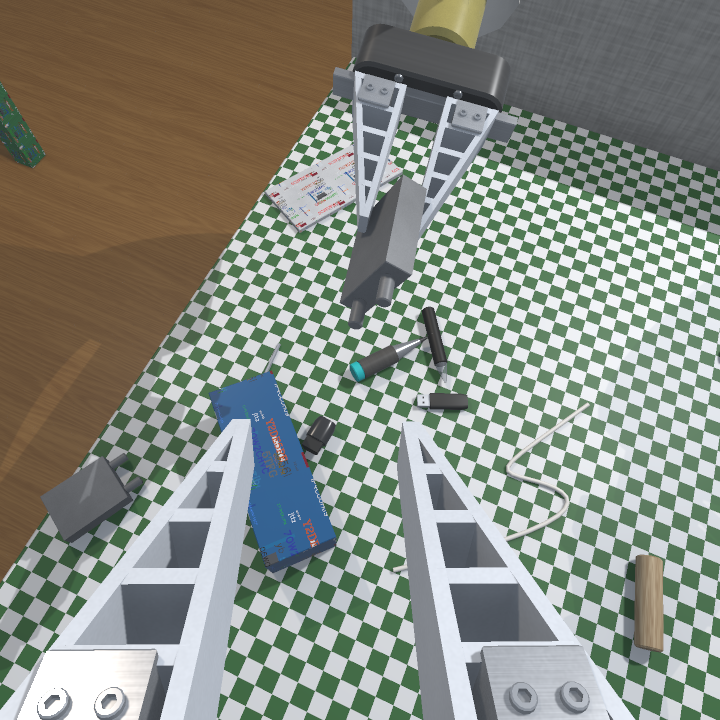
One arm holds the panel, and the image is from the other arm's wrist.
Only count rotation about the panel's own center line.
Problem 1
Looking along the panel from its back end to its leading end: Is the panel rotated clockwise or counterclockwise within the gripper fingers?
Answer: Counterclockwise
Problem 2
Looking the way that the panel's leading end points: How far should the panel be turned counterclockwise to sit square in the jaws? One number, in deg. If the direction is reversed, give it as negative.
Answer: -22.8
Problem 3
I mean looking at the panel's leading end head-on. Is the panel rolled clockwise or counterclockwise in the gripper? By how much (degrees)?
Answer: 22.8° clockwise
